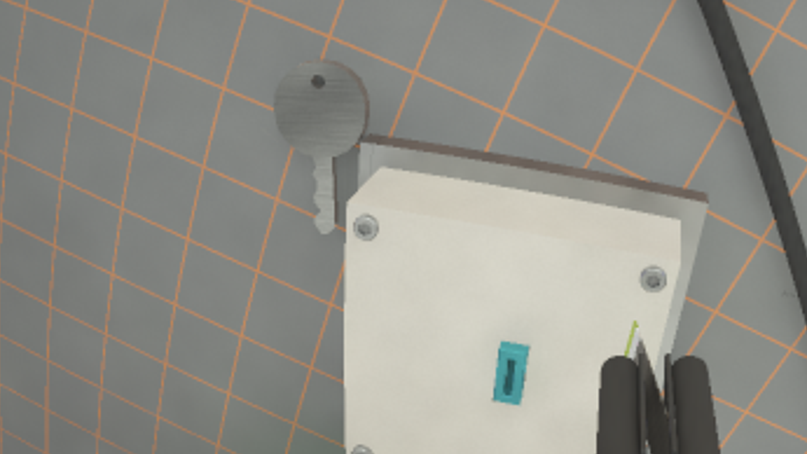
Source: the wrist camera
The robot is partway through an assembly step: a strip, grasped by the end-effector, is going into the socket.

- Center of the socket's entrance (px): (509, 378)
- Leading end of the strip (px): (629, 339)
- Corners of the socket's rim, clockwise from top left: (507, 359), (515, 361), (510, 396), (503, 395)
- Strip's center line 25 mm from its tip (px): (644, 386)
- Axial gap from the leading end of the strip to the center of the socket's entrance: 3.4 mm
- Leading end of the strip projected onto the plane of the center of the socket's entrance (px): (630, 332)
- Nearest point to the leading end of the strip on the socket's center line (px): (507, 385)
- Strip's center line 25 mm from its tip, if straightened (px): (624, 398)

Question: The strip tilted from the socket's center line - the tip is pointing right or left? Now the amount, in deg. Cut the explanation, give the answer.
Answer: 8 degrees left

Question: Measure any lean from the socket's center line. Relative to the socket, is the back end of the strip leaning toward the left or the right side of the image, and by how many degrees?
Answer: Toward the right side, 8 degrees

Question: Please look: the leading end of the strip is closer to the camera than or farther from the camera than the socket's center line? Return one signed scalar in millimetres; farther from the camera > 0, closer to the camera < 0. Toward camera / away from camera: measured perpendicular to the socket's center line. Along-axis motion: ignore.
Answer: -20.7

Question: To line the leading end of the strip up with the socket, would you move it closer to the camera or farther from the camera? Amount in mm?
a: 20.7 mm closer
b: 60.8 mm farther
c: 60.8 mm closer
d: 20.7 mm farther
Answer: d

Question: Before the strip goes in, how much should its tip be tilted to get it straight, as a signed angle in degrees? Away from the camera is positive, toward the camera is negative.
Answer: -9°

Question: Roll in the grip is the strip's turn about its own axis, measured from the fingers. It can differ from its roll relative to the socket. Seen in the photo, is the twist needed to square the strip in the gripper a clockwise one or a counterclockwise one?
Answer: It's a counterclockwise twist.

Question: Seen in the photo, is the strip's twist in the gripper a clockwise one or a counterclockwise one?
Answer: It's a clockwise twist.
